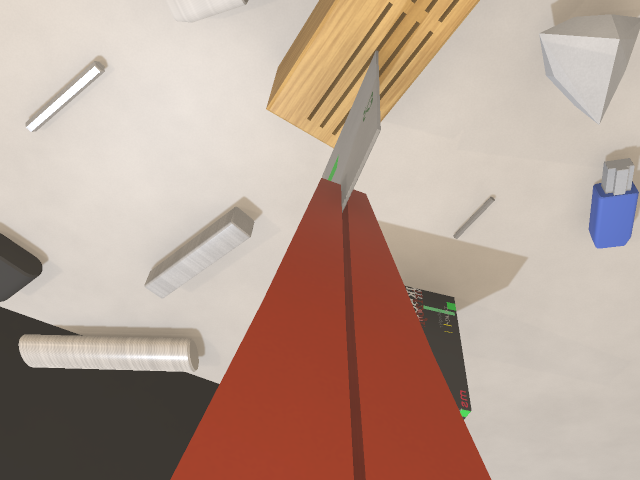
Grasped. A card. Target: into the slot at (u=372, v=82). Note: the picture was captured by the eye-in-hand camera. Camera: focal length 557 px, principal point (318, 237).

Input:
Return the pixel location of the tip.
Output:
(348, 117)
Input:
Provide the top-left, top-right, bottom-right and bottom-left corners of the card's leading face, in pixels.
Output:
(374, 53), (376, 54), (325, 173), (323, 172)
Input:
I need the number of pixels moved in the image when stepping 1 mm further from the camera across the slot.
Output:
2.5
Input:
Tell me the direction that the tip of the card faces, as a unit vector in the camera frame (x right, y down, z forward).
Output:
[0.08, -0.50, 0.86]
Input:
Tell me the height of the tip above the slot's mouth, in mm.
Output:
4.9
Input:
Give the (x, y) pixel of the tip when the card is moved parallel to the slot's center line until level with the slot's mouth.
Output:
(348, 110)
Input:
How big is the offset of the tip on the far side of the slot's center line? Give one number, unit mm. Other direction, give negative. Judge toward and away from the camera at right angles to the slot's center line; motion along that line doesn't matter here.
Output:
11.9
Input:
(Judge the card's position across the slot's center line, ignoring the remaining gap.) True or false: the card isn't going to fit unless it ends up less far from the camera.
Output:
True
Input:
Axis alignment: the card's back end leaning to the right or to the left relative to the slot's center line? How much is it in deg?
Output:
0.8° left
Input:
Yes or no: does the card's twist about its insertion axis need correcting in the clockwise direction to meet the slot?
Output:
Yes
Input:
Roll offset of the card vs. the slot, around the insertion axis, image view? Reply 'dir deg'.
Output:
ccw 11.8
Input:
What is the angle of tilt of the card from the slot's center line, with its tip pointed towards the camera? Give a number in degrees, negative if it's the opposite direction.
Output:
-11.2
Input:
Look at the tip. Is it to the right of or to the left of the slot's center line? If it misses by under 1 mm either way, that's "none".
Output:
Left
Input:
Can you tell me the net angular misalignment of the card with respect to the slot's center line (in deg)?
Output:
11.3
